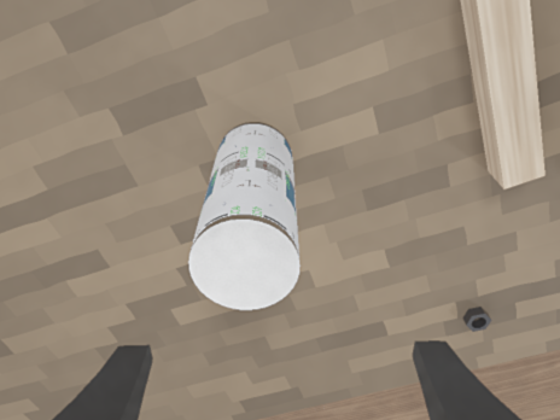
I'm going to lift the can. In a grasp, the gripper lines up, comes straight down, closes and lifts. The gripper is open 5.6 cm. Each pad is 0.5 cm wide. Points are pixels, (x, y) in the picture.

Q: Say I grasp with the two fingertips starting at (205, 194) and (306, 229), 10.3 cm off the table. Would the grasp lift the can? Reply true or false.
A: true
